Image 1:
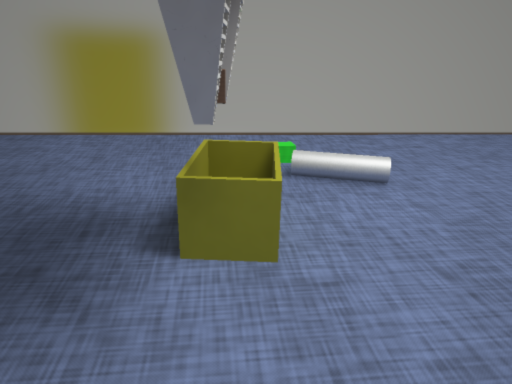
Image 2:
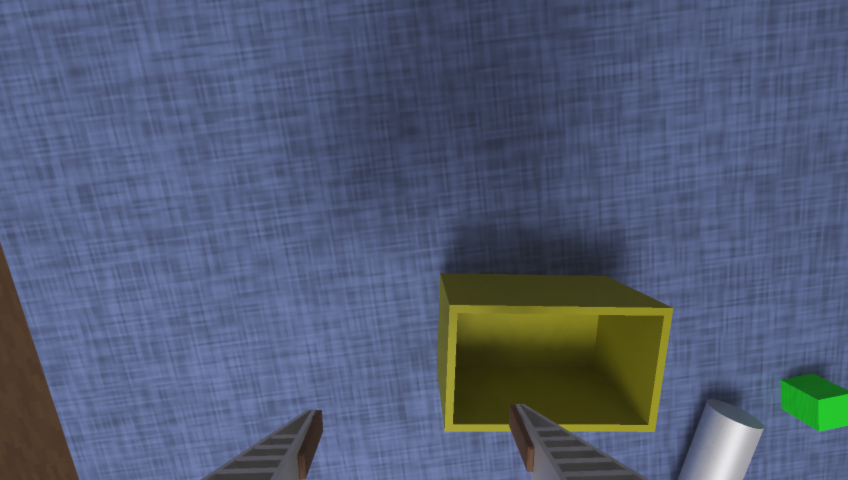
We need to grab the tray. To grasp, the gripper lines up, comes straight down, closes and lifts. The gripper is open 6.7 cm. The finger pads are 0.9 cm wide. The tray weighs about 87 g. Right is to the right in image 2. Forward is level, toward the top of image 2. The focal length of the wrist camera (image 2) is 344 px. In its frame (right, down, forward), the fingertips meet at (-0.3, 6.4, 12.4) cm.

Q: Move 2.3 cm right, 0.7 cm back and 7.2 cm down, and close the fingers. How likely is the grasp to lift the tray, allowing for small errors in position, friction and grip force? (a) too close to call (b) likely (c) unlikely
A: b

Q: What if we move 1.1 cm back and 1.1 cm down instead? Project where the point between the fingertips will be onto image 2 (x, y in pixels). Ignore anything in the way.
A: (416, 425)

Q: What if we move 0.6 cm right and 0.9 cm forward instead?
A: (432, 394)
